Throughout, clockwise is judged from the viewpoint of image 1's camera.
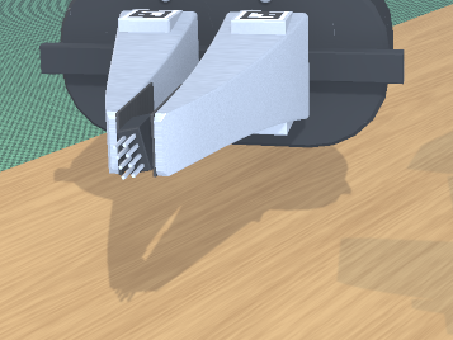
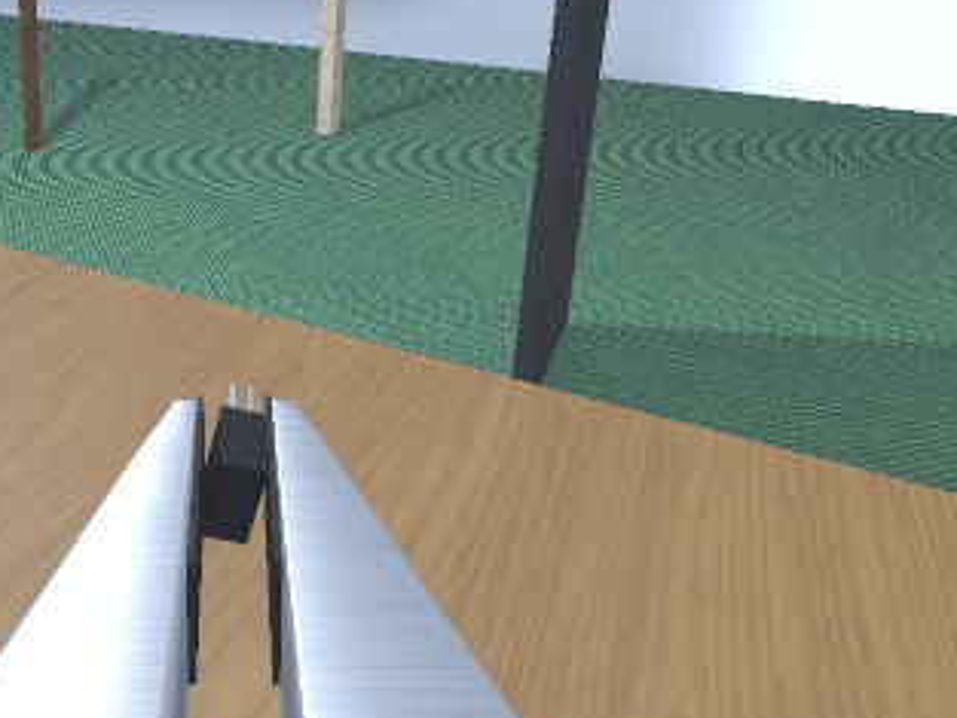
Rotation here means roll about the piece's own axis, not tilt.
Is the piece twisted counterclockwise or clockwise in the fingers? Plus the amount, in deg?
14° counterclockwise
